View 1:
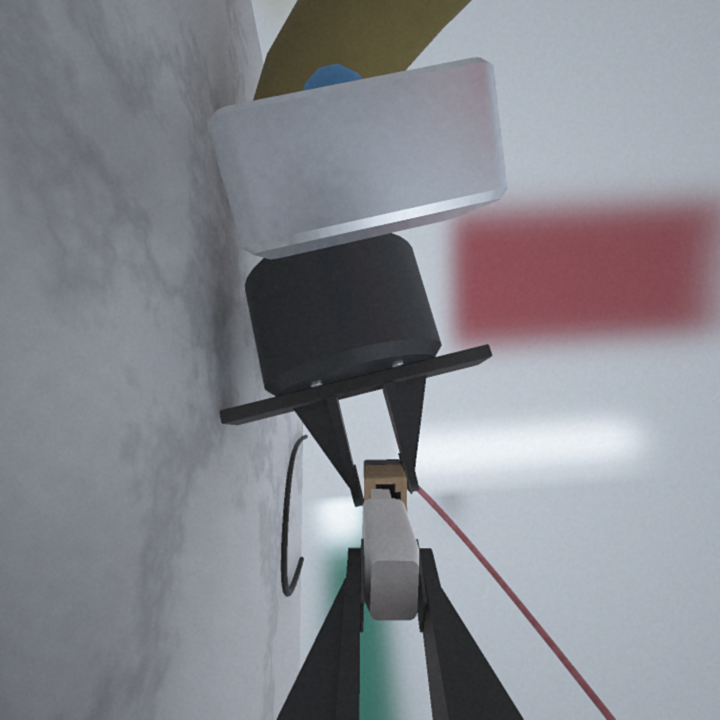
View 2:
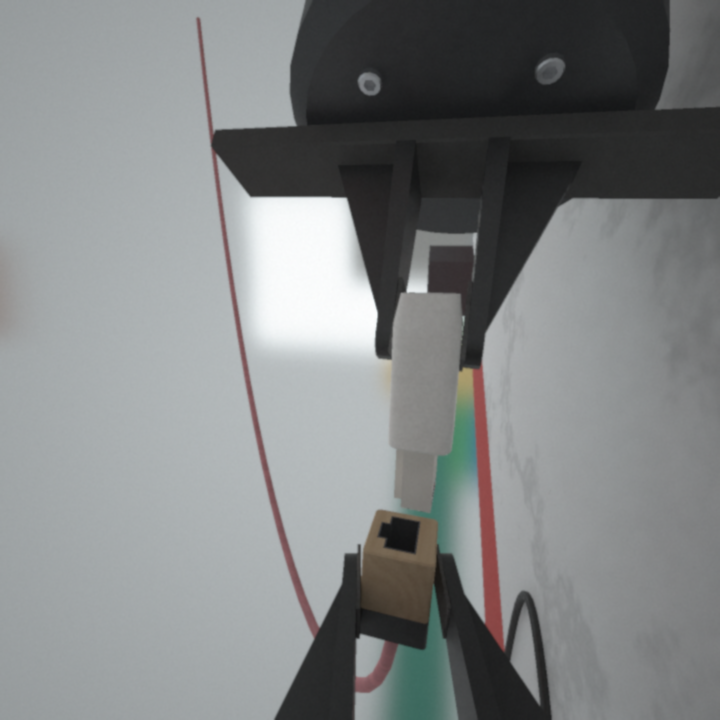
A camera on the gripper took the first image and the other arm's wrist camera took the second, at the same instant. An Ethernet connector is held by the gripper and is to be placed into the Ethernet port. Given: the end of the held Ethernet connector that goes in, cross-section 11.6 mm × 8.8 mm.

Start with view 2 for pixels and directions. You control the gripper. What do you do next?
Roll the Ethernet connector 3 degrees counterclockwise, as seen from its rear end. Shift the Ethernet connector 3 mm left and 4 mm away from the camera. Then guide it straight in.
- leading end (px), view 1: (379, 504)
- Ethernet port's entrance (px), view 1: (385, 499)
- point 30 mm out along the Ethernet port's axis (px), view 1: (391, 538)
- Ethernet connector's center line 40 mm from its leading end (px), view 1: (391, 571)
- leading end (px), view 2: (418, 496)
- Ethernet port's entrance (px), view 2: (402, 533)
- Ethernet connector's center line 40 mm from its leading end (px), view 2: (429, 328)
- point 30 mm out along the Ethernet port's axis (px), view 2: (412, 424)
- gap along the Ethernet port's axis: 14 mm
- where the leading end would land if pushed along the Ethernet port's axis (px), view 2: (413, 547)
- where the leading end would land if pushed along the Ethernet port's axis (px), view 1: (377, 489)

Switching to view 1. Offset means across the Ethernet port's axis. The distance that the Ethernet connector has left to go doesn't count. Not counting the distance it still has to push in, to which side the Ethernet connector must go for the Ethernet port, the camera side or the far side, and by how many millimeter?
To the far side, 4 mm.
